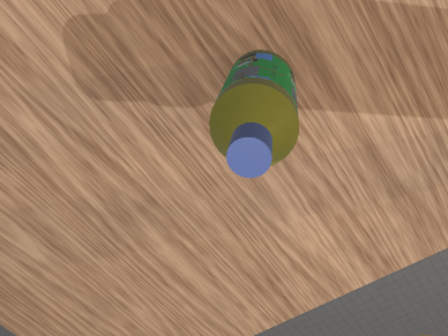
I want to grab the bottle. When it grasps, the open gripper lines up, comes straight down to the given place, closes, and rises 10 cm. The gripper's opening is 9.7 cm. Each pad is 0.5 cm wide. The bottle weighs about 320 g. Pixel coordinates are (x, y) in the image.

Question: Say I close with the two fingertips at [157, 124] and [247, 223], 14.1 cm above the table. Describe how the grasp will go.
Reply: The fingers miss it, and close on air.
